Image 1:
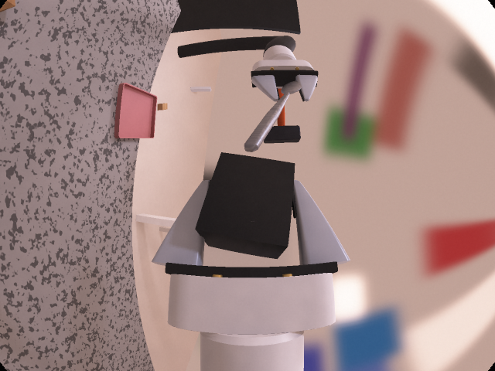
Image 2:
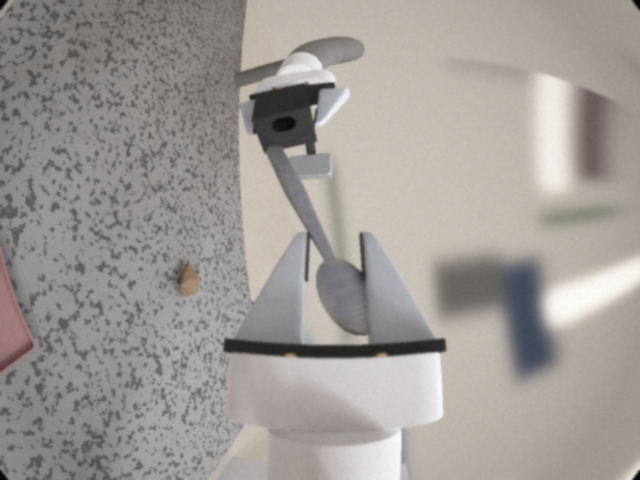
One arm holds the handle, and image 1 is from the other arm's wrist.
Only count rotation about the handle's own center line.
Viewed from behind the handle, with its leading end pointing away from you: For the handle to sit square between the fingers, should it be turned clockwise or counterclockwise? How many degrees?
Counterclockwise, 16°
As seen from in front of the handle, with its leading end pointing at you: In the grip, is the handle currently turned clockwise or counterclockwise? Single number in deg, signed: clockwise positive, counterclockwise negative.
-16
